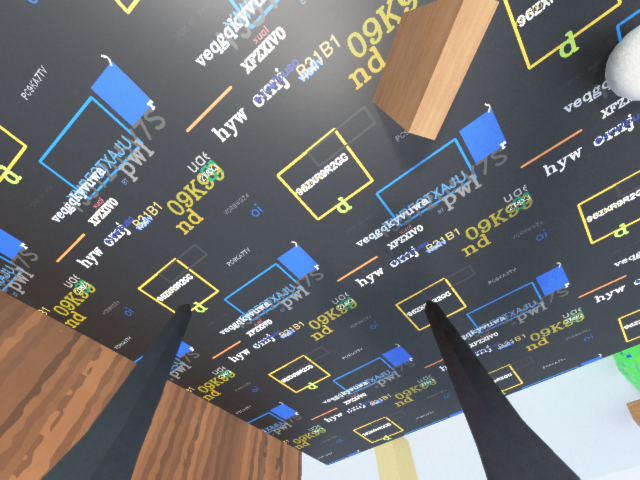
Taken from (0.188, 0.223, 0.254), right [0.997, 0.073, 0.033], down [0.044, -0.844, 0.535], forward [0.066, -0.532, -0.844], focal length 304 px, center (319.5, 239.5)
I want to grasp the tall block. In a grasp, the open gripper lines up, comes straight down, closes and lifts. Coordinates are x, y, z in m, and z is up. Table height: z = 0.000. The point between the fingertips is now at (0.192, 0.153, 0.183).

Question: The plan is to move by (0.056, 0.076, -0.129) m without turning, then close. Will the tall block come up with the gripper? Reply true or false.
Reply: true

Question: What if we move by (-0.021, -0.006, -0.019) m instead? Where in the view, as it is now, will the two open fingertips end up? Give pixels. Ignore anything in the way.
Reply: (151, 282) and (351, 280)

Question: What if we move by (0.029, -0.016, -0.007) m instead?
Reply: (285, 327) and (484, 324)

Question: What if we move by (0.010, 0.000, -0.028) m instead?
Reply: (239, 257) and (427, 255)

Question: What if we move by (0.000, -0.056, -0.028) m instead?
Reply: (226, 350) and (378, 347)
